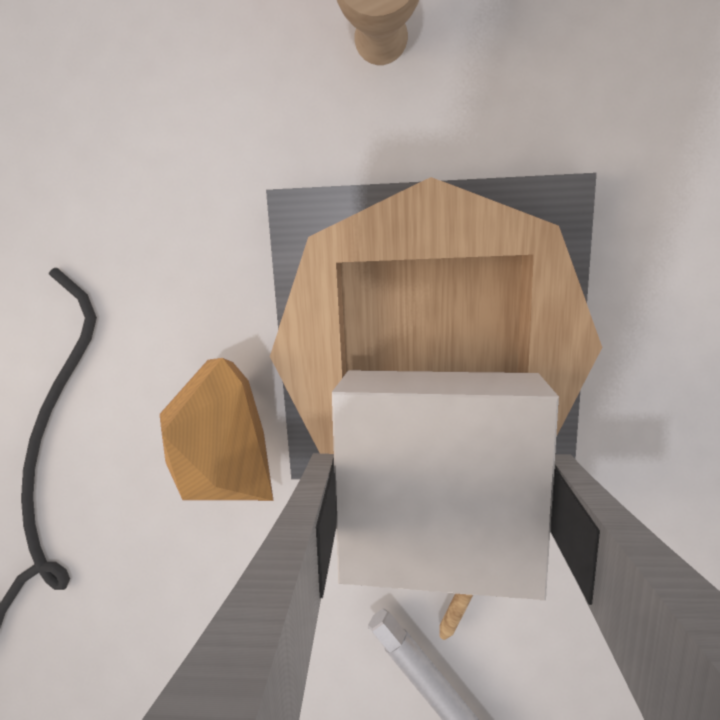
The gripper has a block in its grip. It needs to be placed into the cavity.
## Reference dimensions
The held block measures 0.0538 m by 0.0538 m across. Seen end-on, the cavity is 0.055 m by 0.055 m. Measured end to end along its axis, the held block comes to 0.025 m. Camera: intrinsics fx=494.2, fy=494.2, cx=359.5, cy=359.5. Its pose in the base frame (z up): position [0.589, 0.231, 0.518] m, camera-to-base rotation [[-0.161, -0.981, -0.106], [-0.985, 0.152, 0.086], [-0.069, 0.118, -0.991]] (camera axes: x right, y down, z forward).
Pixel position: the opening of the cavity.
(433,353)
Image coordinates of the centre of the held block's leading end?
(439,459)
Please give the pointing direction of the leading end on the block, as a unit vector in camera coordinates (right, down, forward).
[0.15, -0.20, 0.97]
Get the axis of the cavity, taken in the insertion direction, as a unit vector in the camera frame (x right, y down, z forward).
[0.06, -0.26, 0.96]
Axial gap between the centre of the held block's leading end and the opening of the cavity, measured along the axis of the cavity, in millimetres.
Unclear when looking along the axis: about 0 to 13 mm. A look from the side would settle it.
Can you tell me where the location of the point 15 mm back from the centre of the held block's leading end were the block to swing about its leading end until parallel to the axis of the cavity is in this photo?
(444,484)
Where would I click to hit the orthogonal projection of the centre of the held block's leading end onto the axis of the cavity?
(435,358)
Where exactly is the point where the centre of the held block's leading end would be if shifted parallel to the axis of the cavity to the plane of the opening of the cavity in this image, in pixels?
(437,450)
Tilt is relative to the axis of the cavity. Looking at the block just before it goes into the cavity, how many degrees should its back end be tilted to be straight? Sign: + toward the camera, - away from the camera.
-4°
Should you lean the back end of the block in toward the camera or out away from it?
away
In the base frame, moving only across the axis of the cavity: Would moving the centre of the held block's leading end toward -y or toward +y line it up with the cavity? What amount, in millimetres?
2.9 mm -y
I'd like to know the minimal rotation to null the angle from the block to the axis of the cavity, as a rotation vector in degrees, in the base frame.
[4, -4, 1]
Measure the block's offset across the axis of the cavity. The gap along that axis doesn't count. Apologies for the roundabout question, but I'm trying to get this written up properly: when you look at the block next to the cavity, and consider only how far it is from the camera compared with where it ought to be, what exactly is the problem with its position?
It's too far from the camera
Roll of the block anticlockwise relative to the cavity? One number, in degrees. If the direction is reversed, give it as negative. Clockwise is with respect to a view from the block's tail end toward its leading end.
-1
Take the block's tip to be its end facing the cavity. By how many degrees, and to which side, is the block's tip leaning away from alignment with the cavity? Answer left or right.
4 degrees, right
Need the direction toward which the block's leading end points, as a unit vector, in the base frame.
[0.07, -0.10, -0.99]
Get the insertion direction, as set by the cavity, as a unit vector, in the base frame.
[0.14, -0.02, -0.99]
